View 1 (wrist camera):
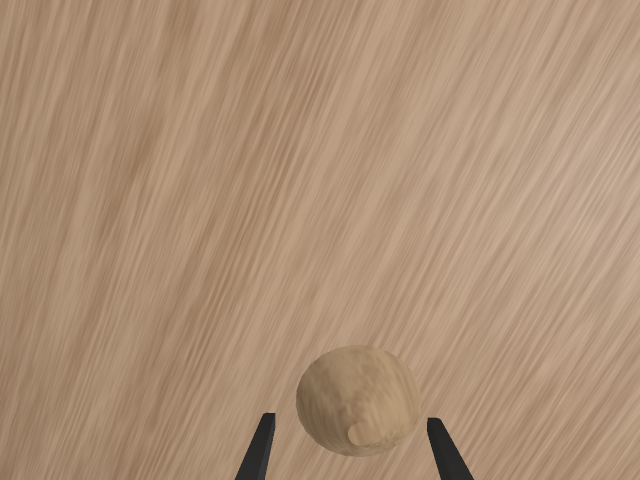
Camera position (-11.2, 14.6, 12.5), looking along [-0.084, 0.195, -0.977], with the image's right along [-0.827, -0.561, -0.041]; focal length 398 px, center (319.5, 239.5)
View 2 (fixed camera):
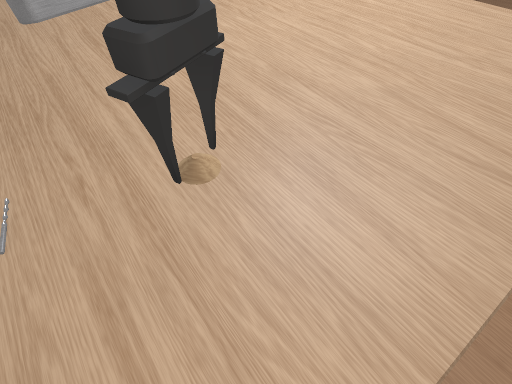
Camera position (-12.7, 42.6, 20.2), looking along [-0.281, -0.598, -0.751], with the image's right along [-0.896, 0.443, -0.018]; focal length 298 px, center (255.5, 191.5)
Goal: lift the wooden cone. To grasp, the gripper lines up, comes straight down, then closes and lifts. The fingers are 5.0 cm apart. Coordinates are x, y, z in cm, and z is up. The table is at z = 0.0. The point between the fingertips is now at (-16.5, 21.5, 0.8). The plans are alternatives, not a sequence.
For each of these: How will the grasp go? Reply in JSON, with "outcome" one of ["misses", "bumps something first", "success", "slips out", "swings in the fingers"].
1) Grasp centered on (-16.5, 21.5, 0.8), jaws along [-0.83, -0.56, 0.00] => {"outcome": "slips out"}
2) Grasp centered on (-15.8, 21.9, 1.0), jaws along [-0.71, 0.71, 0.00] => {"outcome": "slips out"}
